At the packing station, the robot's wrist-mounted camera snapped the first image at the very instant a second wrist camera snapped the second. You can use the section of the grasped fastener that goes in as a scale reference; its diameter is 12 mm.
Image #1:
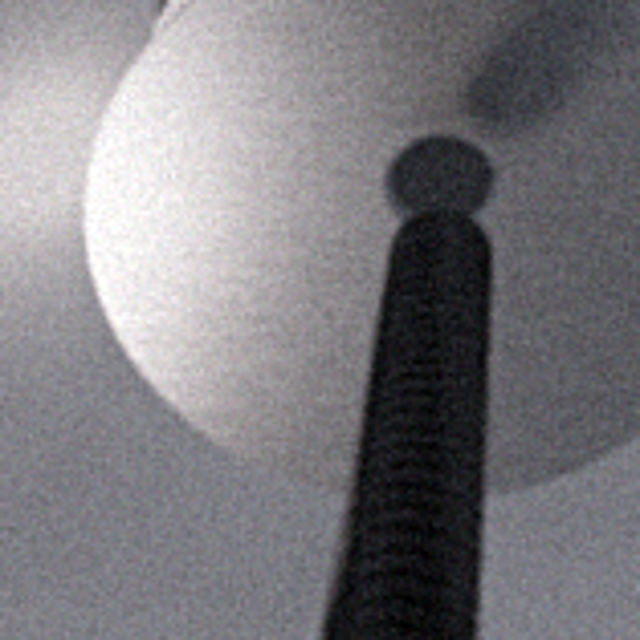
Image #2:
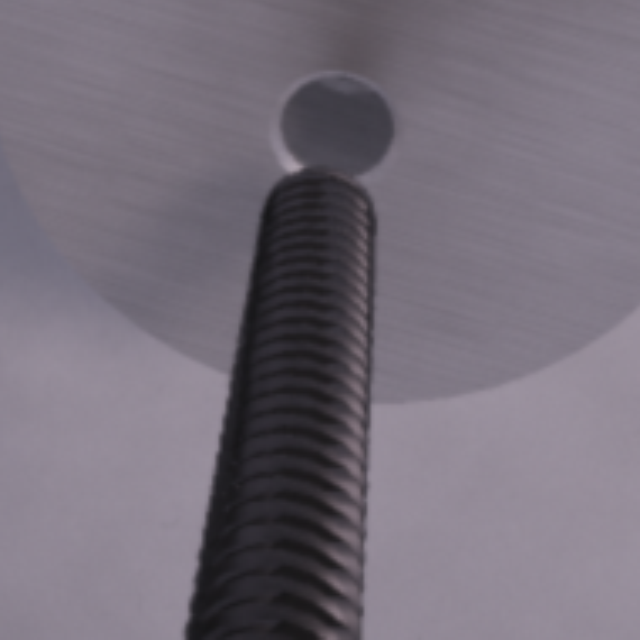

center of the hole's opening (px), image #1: [443, 185]
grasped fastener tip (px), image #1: [441, 251]
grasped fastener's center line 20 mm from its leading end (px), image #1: [428, 371]
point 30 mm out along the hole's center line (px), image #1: [440, 344]
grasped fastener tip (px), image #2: [319, 214]
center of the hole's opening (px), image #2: [336, 132]
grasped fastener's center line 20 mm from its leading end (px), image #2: [305, 343]
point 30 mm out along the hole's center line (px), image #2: [304, 291]
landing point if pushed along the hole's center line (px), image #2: [334, 140]
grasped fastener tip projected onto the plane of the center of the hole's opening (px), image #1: [442, 178]
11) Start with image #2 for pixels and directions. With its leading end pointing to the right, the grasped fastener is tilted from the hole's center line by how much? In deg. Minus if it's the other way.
-3
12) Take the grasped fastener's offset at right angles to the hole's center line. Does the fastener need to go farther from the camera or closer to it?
Closer to the camera, by 1.0 mm.
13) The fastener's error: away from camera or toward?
Away from the camera.
